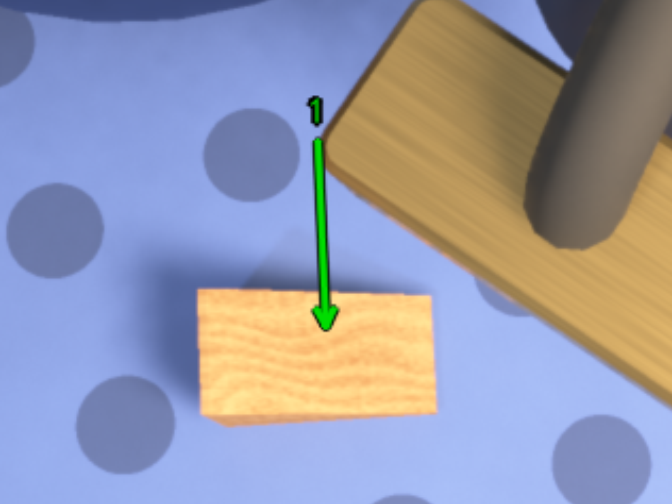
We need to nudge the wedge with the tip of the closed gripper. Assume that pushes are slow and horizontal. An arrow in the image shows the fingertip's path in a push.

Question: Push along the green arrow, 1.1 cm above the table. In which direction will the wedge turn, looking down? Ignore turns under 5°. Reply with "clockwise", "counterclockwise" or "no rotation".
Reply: clockwise
